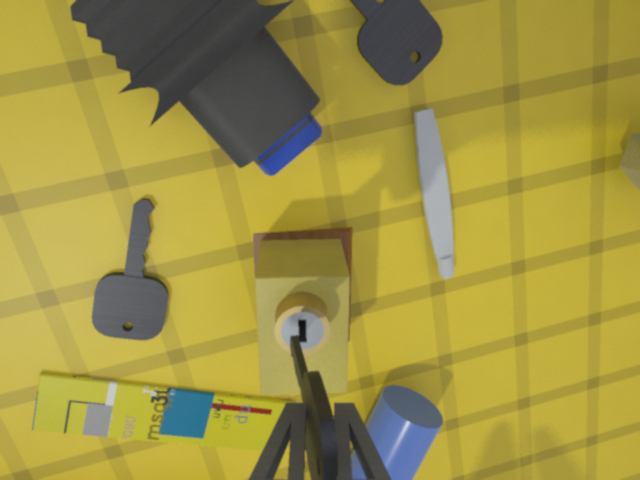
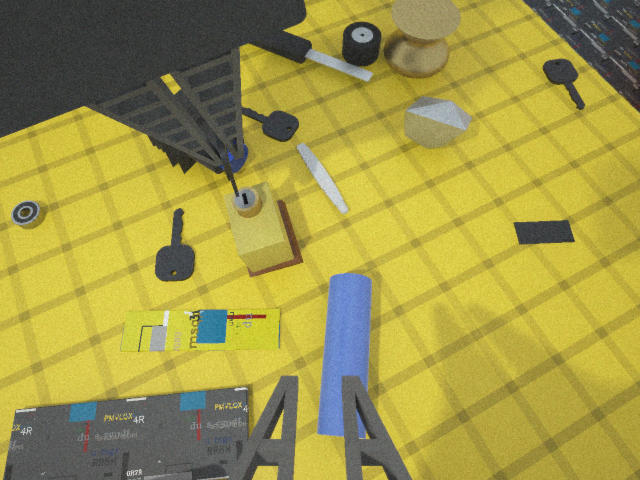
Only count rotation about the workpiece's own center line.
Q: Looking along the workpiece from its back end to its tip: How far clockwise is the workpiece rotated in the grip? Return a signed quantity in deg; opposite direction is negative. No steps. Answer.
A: 0
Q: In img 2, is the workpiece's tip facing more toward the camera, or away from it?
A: away
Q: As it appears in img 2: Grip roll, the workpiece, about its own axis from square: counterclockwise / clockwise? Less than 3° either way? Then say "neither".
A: neither
